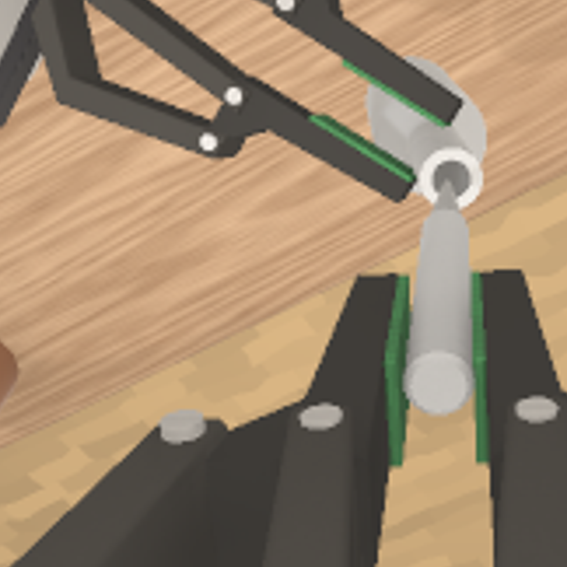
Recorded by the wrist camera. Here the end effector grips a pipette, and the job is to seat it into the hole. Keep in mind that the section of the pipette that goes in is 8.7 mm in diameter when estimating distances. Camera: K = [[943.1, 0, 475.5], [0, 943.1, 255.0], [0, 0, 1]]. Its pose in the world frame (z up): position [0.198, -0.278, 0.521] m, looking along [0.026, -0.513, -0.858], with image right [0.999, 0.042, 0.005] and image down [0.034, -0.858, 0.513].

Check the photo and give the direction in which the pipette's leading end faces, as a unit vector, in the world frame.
[0.00, -0.21, -0.98]

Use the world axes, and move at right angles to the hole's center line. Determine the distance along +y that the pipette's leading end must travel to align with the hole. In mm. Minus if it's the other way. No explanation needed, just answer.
0.7

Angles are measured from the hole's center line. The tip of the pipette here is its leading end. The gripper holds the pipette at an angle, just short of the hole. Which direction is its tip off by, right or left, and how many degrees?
Right, 7 degrees

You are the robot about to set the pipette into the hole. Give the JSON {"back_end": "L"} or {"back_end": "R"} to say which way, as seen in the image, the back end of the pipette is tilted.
{"back_end": "L"}

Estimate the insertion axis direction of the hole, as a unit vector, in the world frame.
[-0.13, -0.23, -0.96]

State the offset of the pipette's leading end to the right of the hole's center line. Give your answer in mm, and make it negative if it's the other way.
-1.2

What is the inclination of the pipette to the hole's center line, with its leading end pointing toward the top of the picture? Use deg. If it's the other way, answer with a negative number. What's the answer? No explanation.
1

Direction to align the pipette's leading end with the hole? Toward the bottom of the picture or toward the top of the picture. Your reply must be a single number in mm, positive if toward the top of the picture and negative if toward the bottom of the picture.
0.7
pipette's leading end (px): [447, 183]
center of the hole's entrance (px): [451, 179]
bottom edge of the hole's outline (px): [451, 198]
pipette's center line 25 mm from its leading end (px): [446, 210]
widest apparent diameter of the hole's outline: 39 px
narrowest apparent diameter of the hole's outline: 38 px
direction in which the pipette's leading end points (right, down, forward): [-0.02, -0.32, 0.95]

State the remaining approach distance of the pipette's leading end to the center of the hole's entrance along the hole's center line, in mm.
Hard to tell when looking along the axis: about 0 to 8 mm. A side view would help.
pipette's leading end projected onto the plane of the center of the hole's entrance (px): [446, 182]
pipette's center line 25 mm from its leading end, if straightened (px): [459, 208]
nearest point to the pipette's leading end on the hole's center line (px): [451, 180]
